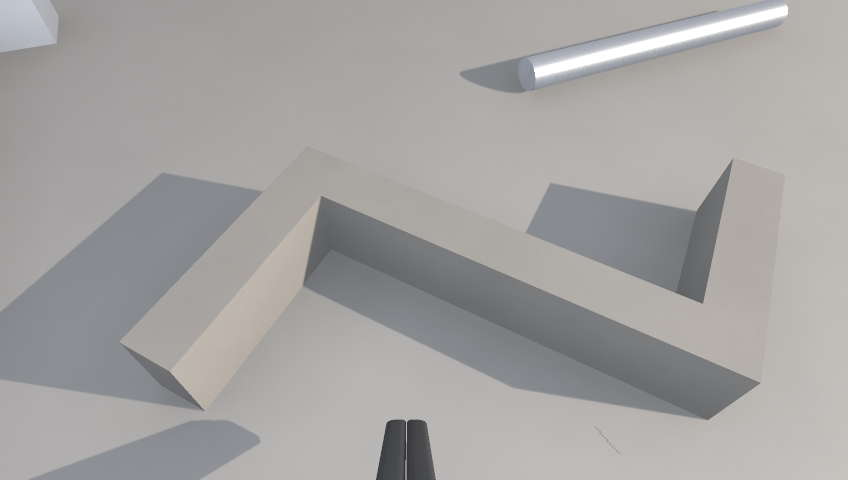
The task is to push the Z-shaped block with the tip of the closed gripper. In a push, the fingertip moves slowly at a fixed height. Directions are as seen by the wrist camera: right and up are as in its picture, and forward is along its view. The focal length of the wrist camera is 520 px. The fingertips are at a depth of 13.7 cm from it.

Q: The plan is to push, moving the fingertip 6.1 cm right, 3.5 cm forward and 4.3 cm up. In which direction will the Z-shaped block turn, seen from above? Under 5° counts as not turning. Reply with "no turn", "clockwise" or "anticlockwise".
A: anticlockwise
